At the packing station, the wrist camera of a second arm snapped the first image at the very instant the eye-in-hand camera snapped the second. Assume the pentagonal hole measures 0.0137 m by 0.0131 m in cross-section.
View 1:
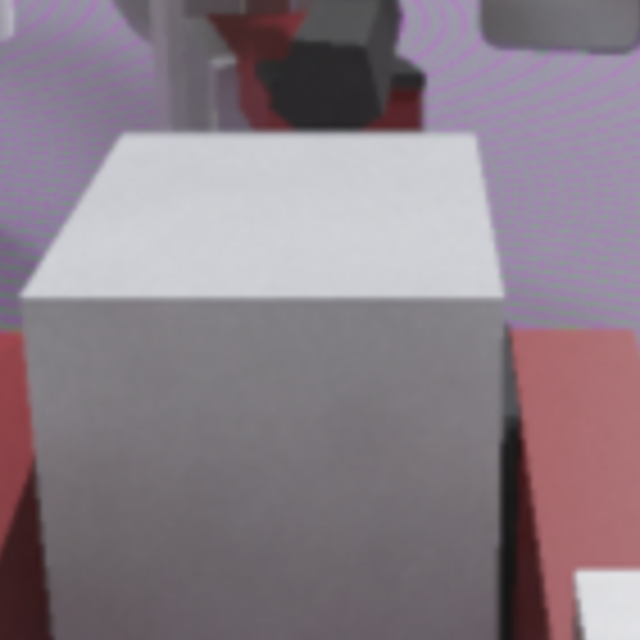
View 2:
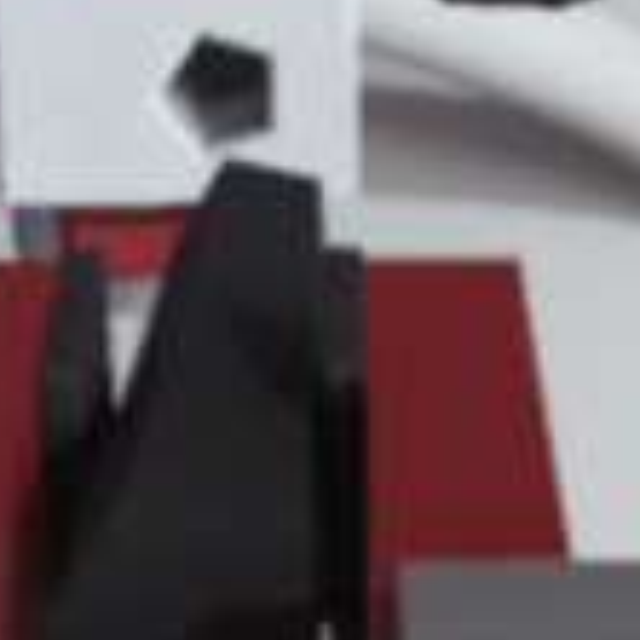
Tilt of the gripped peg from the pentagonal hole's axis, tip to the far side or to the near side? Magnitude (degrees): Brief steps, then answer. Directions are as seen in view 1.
Tip at (326, 92)
50 mm back along its center line: (350, 31)
If it were straight, that would be at (339, 18)
The difference has a component of 10.3 px to the far side
At about 7.2 px/mm, that's 10.3 / 7.2 = 1.4 mm
Its rear end leans asin(1.4 / 50) = 2° that way, so its tip points to the near side
Answer: near side, 2°
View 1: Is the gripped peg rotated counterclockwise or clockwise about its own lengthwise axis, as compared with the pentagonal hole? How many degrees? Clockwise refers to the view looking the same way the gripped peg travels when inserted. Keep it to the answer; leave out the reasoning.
counterclockwise, 4°
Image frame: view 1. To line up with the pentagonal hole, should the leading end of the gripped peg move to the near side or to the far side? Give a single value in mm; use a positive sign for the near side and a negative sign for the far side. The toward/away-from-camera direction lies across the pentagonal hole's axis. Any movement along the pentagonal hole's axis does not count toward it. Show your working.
Tip at (326, 92), pentagonal hole at (295, 326)
Gap along the axis ≈ 67.9 mm
Pushed straight in, it lands at (294, 274)
Its miss has a component of 51.9 px to the near side
Scale that way ≈ 12.07 px/mm
Offset = 51.9 / 12.07 = 4.3 mm
Answer: -4.3
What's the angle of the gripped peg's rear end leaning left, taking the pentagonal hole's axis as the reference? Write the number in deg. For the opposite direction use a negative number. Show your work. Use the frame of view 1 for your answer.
Tip at (326, 92)
50 mm back along its center line: (350, 31)
If it were straight, that would be at (339, 18)
The difference has a component of 12.7 px right
At about 7.1 px/mm, that's 12.7 / 7.1 = 1.8 mm
Its rear end leans asin(1.8 / 50) = 2° that way, so its tip points left
Answer: -2
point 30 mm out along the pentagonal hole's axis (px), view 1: (312, 222)
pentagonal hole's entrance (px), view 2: (219, 95)
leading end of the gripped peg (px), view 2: (258, 231)
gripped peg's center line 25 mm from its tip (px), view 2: (246, 299)
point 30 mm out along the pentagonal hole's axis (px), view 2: (214, 146)
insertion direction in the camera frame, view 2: [-0.06, -0.32, 0.95]
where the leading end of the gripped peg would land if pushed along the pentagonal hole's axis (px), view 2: (257, 94)
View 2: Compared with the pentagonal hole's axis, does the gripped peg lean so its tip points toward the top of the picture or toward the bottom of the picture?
down
